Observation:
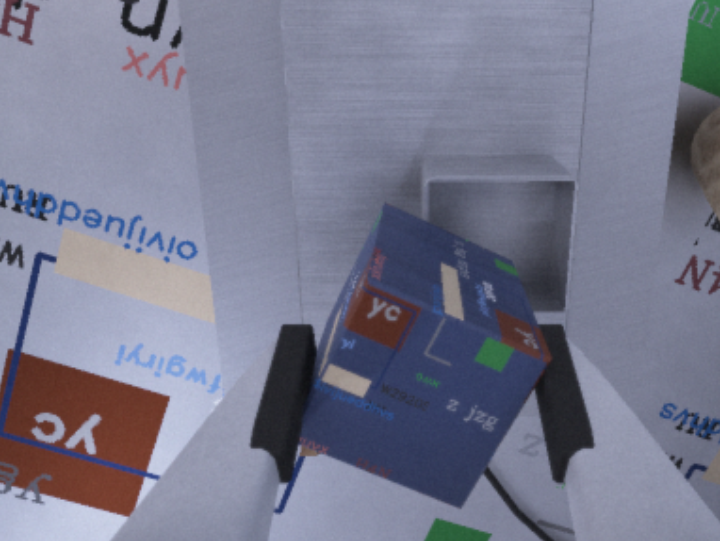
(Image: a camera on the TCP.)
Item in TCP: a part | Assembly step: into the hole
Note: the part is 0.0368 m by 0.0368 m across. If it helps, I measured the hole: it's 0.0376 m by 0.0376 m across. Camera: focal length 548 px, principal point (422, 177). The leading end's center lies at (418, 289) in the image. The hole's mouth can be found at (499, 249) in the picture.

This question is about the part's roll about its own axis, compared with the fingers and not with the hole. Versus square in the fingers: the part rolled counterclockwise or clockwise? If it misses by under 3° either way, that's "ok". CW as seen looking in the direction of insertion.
Clockwise
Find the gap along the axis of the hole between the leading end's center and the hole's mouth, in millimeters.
1.6 mm
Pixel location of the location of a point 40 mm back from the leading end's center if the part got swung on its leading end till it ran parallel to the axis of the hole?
(422, 385)
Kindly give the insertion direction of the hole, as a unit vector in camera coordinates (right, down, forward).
[-0.03, -0.28, 0.96]
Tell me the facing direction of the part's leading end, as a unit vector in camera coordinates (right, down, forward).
[0.00, -0.24, 0.97]
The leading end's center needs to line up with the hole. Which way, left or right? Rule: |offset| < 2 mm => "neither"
Right
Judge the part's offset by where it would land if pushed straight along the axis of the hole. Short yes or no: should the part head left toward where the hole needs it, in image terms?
No
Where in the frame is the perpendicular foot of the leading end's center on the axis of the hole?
(500, 252)
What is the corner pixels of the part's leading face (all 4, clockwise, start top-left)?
(386, 205), (507, 260), (448, 367), (331, 317)
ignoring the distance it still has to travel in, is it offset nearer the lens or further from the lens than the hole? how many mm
further from the lens, 5.9 mm
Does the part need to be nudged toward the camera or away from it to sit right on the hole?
Toward it
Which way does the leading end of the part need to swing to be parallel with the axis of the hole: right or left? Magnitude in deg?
Left, 1°
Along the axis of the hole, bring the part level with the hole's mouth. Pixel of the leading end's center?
(418, 286)
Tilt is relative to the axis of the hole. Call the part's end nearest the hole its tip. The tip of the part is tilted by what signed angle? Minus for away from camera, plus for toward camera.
-2°
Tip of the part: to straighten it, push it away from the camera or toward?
Toward
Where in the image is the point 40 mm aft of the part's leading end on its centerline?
(417, 379)
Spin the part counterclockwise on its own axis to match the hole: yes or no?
Yes
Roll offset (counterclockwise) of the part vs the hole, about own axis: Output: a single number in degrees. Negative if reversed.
-26
